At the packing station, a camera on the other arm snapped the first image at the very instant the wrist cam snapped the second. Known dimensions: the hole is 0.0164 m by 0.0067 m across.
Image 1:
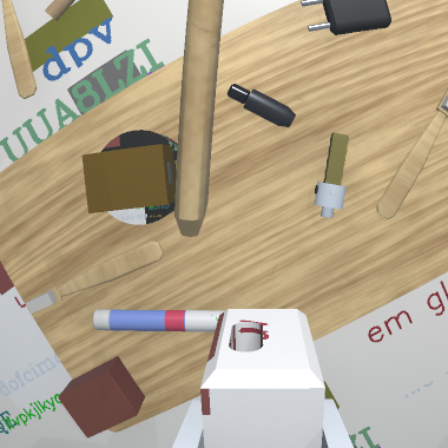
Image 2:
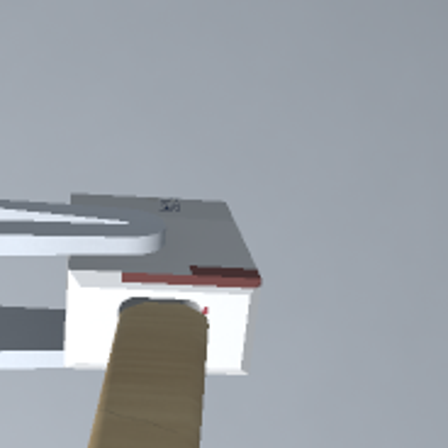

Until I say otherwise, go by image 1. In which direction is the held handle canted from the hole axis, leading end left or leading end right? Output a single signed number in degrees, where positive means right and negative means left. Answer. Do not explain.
-5
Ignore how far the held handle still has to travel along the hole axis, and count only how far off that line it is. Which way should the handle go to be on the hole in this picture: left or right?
right
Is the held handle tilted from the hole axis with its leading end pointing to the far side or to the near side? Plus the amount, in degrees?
9° to the far side
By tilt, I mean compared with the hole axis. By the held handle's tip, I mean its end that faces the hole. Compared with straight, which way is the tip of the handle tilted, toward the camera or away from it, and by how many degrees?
Away from the camera, 9°
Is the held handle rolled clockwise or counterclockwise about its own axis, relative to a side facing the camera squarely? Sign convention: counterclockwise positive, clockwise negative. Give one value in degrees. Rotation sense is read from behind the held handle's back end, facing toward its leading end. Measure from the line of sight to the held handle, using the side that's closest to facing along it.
-4
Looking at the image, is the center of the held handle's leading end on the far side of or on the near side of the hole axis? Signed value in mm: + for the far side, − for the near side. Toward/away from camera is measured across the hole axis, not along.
-0.7
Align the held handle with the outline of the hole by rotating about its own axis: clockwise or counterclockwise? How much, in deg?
3° clockwise
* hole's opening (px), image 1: (246, 335)
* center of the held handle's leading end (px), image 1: (191, 229)
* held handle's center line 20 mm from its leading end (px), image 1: (197, 122)
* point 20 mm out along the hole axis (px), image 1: (245, 238)
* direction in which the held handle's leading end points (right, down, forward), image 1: [-0.09, 0.91, 0.41]
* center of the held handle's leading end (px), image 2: (165, 311)
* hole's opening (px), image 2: (159, 313)
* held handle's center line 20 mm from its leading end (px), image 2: (155, 374)
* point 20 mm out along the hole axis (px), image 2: (168, 359)
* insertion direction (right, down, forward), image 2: [-0.03, -0.42, 0.91]
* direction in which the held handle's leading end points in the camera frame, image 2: [0.12, -0.49, 0.86]
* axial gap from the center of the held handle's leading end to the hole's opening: 22.1 mm
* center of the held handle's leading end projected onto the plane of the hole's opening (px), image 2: (155, 264)
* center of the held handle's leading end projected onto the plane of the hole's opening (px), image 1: (195, 338)
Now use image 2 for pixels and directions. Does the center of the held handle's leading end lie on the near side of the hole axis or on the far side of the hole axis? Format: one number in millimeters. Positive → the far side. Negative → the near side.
-10.3
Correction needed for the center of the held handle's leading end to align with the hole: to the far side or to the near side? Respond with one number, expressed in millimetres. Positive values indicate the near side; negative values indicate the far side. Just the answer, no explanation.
-10.3
